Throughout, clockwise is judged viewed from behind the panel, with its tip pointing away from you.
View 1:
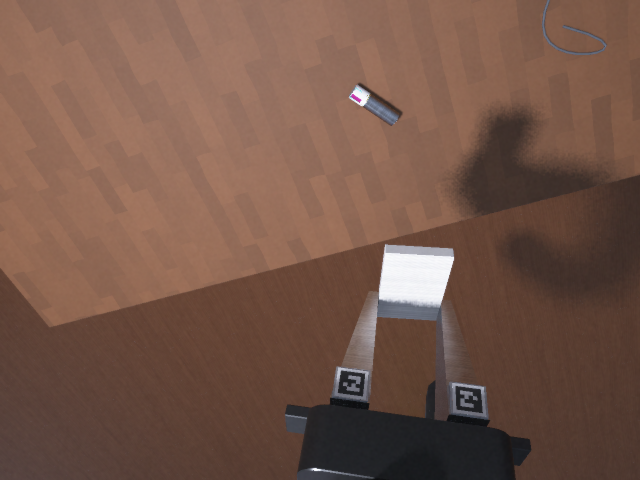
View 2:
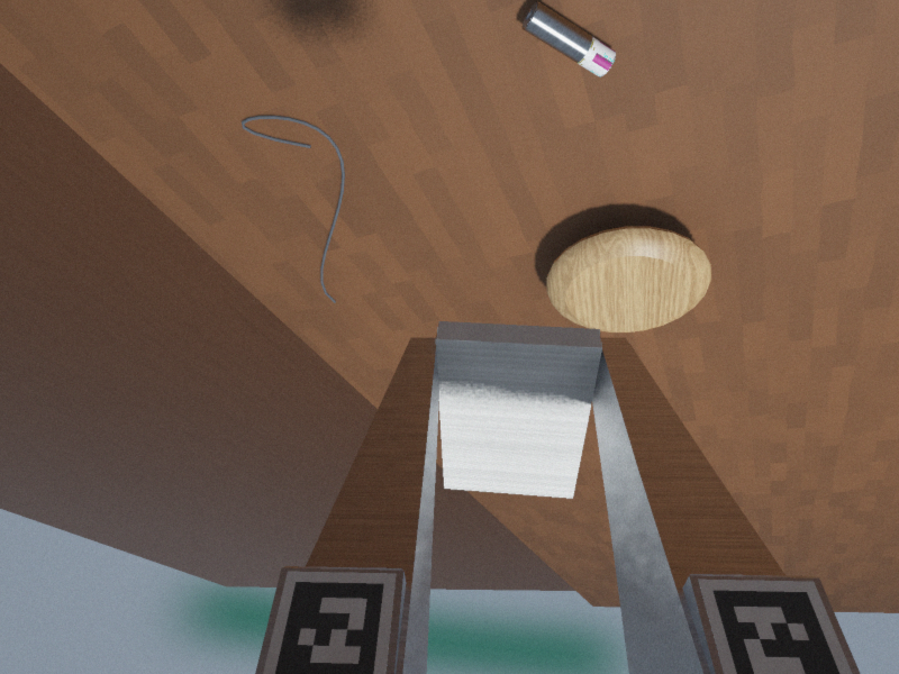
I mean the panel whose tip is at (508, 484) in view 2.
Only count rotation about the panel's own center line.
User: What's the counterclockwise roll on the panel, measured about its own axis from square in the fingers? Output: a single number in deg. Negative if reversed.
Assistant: -4.2

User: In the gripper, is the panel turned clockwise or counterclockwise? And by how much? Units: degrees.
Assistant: Clockwise, 4.2 deg

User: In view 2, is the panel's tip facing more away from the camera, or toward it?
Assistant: Away
